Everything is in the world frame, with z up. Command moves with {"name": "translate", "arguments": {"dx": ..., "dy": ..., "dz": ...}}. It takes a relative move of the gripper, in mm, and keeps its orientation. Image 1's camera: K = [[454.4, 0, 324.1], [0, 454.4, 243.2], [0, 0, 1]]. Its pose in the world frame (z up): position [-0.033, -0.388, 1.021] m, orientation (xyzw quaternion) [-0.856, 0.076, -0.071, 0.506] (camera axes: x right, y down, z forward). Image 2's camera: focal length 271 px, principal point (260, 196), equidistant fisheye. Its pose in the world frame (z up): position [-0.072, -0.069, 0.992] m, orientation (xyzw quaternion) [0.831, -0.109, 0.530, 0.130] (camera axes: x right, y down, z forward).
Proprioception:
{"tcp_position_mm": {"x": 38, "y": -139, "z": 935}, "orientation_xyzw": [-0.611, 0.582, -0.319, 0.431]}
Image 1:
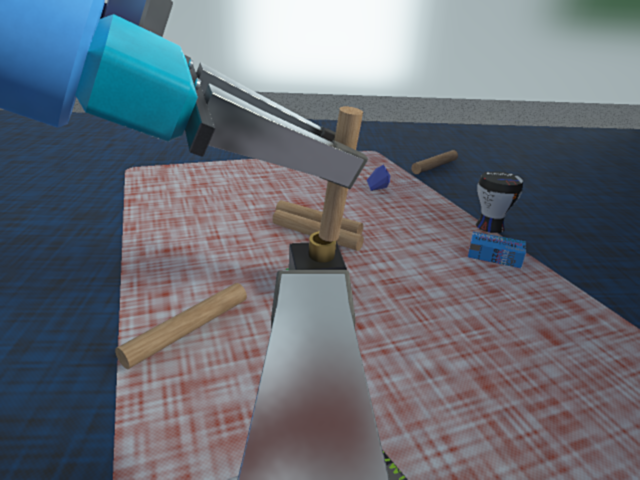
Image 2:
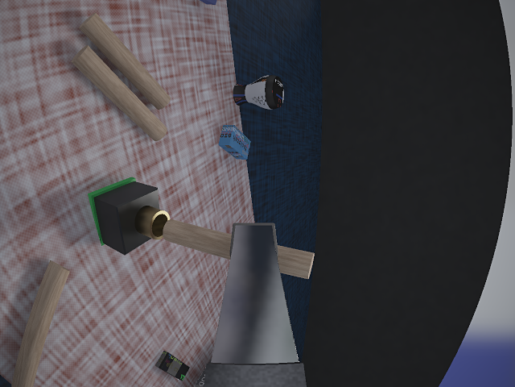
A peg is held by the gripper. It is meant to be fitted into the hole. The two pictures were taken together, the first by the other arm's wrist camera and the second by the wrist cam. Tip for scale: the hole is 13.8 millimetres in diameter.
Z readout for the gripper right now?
935
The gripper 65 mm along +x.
{"name": "translate", "arguments": {"dx": 65, "dy": 0, "dz": 0}}
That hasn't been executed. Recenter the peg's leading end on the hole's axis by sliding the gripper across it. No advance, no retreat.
{"name": "translate", "arguments": {"dx": -3, "dy": 3, "dz": 0}}
